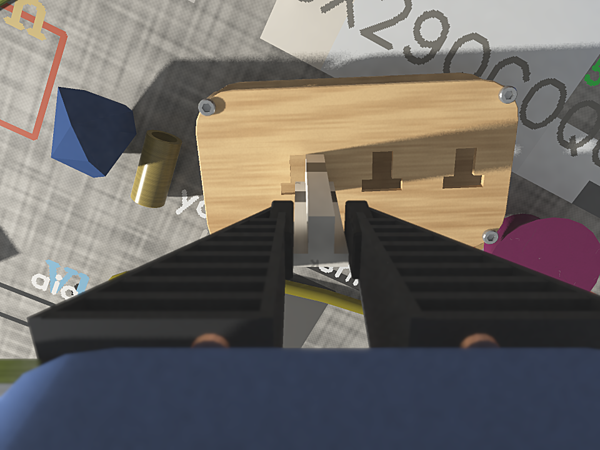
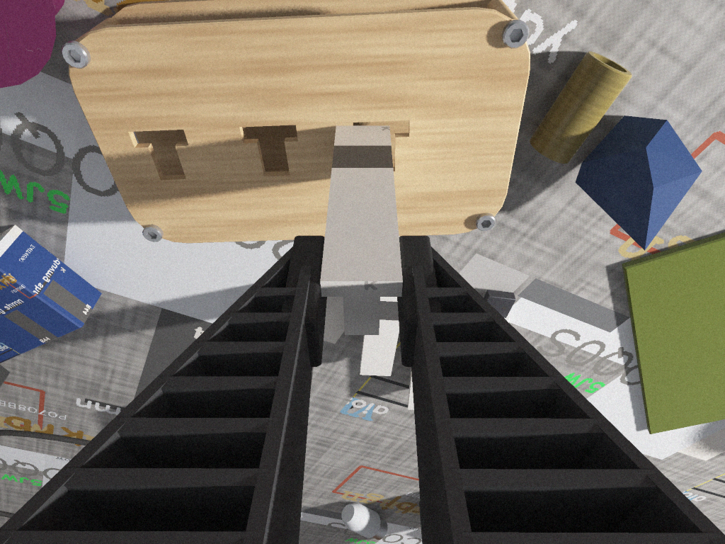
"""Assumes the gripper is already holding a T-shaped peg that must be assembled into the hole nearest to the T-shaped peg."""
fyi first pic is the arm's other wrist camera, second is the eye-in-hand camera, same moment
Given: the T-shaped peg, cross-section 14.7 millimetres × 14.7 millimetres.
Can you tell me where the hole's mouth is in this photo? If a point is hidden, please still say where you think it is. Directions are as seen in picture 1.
(300, 174)

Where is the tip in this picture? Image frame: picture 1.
(314, 173)

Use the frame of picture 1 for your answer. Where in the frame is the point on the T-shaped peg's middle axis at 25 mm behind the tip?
(316, 195)

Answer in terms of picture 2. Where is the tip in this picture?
(362, 150)

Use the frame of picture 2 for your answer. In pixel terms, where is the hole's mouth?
(381, 147)

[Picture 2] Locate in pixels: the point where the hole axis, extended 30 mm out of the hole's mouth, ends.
(384, 208)

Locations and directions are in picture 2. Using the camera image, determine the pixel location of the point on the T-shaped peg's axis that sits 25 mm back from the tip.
(362, 199)

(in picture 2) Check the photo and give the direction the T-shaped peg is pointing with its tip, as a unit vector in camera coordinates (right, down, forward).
[0.00, -0.67, 0.74]

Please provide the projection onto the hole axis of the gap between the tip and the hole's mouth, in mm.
0

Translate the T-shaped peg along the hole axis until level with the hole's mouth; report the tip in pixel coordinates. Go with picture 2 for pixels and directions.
(362, 149)

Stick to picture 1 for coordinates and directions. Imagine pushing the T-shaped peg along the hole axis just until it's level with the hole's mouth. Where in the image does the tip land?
(314, 173)

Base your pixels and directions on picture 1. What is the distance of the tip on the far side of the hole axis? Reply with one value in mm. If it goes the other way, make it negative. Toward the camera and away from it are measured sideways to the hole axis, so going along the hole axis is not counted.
0
